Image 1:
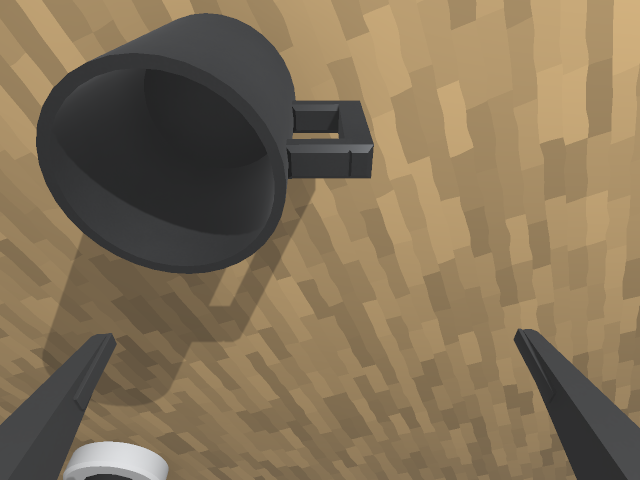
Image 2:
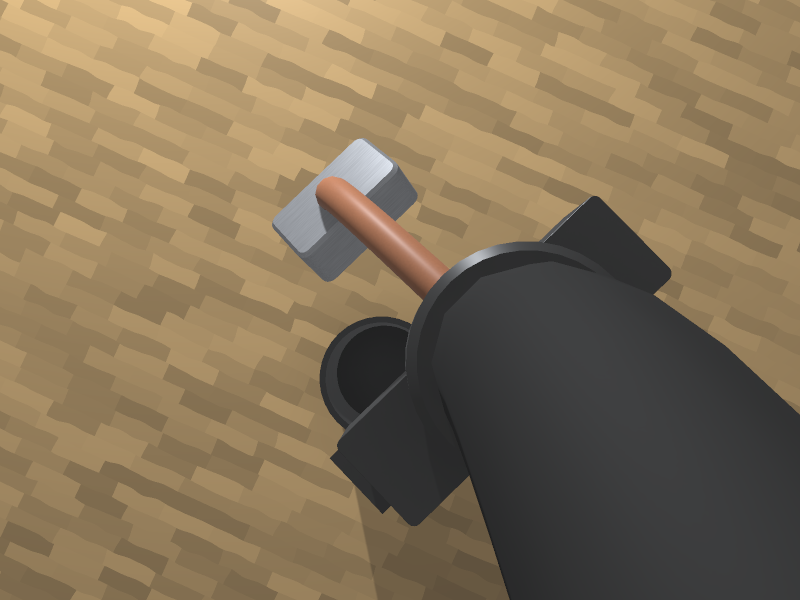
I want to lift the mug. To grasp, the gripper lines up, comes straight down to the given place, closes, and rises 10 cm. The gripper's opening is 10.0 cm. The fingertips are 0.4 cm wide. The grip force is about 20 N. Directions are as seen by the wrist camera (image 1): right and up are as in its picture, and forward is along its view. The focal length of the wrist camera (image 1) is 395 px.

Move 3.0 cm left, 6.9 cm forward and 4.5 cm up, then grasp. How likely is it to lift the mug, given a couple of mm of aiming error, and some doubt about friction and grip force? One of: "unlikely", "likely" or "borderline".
unlikely
